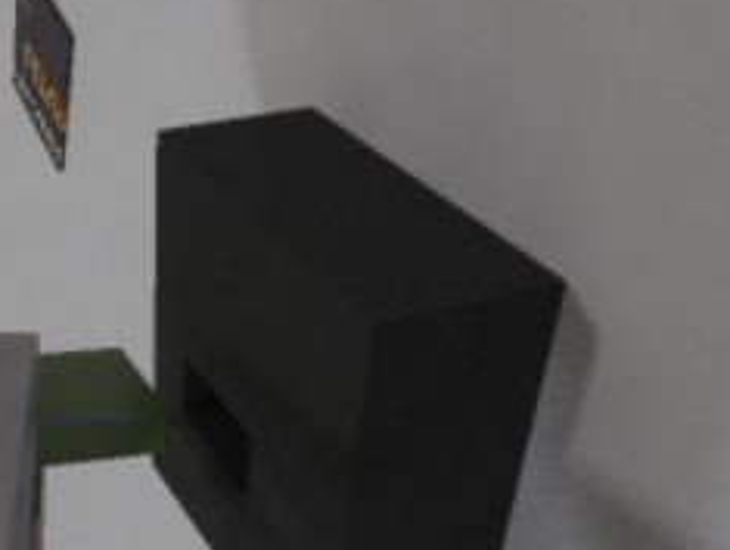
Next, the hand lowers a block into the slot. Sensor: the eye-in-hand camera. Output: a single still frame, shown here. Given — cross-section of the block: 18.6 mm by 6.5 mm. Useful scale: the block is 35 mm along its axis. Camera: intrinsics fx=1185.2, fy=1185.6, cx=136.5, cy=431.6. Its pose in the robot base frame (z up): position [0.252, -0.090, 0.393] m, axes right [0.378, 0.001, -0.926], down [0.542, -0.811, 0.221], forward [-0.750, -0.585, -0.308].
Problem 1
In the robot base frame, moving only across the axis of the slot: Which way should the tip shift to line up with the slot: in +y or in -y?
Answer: -y

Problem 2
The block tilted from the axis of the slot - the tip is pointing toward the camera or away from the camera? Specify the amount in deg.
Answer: Away, 5°

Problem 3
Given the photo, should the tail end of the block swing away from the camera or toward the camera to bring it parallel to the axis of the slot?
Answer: Away

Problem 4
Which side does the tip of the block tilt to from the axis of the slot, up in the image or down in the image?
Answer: Down

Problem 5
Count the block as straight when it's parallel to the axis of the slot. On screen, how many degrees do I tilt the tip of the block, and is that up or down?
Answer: 7°, up

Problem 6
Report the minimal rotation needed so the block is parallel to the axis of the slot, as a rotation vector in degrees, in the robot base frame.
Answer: [8, 0, 0]

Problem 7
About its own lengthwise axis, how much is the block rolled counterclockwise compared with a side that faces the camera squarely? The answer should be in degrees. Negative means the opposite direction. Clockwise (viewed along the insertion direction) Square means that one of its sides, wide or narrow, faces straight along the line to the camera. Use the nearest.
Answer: -34

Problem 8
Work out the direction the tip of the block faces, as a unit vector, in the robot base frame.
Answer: [0.01, -0.14, -0.99]
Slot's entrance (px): (206, 426)
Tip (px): (145, 398)
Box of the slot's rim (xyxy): [173, 353, 245, 505]
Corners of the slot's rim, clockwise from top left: (174, 353), (245, 439), (240, 505), (173, 416)
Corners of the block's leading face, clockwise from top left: (125, 352), (171, 414), (166, 446), (120, 383)
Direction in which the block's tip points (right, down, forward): [0.92, -0.10, 0.38]
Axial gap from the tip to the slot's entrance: 8.5 mm
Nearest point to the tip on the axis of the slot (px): (152, 439)
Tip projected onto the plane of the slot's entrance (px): (199, 385)
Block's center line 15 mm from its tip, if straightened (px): (45, 421)
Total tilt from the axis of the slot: 8°
